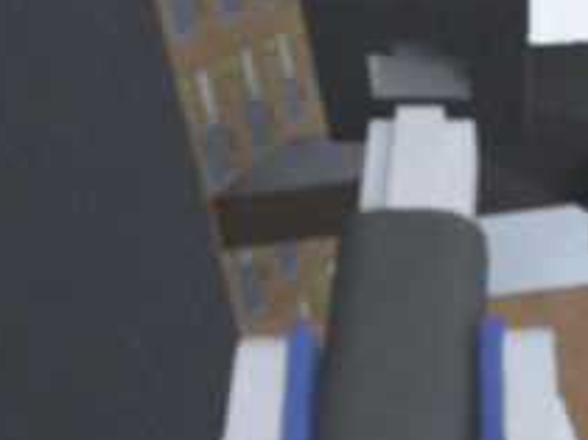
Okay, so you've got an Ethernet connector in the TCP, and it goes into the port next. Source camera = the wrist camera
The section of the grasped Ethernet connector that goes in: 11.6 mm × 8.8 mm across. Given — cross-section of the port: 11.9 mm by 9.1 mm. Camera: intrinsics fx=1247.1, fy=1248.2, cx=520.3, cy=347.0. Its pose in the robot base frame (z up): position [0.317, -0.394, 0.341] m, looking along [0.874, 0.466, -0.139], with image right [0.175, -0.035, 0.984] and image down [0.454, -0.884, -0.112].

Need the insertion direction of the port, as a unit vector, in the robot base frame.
[0.05, 1.00, 0.06]
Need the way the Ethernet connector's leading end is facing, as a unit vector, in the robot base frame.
[0.06, 1.00, 0.06]
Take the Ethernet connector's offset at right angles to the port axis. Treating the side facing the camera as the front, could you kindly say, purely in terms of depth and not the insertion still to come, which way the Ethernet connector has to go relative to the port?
Toward the back
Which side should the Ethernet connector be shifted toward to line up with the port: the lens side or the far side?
the far side
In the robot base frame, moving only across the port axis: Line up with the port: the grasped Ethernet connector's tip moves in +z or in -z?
-z
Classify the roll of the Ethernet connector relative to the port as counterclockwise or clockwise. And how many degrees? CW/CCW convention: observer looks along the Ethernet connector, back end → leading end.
counterclockwise, 1°
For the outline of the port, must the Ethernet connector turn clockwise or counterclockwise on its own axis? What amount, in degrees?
clockwise, 1°
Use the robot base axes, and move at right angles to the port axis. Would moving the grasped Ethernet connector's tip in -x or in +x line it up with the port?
+x
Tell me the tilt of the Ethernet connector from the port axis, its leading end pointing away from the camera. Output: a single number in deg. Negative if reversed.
0
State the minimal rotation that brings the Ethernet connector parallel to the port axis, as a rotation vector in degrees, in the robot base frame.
[0, 0, 0]
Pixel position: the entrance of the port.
(420, 77)
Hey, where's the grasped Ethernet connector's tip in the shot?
(425, 138)
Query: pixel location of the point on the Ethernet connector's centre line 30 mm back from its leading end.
(404, 363)
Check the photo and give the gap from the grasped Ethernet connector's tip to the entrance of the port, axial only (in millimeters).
10.4 mm
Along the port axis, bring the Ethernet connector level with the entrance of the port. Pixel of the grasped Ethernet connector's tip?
(431, 71)
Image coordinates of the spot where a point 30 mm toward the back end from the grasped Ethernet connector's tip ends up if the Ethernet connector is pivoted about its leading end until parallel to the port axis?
(404, 364)
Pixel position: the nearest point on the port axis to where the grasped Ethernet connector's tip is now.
(414, 144)
